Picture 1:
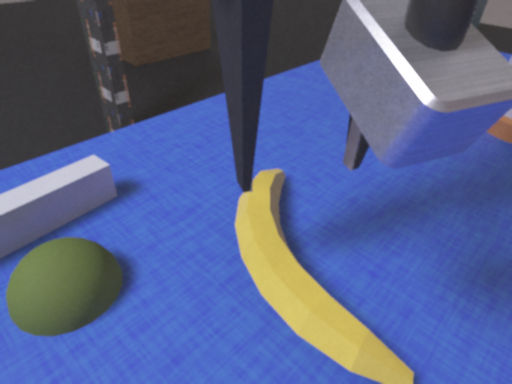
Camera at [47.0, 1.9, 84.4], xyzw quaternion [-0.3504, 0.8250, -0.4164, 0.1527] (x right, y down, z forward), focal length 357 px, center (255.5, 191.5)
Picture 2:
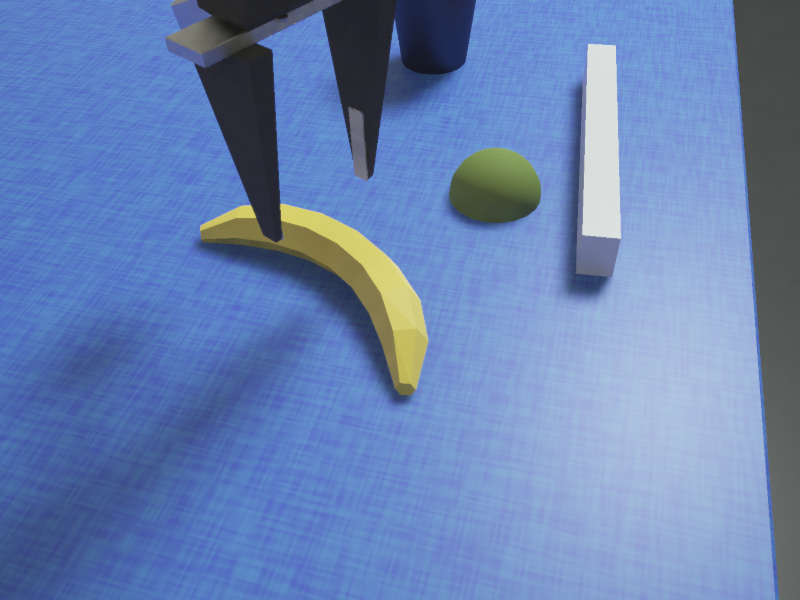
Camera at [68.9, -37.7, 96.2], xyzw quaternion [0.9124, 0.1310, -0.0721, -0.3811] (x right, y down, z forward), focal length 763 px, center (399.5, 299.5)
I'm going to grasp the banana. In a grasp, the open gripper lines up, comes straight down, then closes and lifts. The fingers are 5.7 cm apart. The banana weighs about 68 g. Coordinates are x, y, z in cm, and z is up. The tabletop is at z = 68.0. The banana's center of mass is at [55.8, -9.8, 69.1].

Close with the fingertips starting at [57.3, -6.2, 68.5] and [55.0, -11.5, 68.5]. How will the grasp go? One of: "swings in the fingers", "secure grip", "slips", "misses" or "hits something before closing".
secure grip
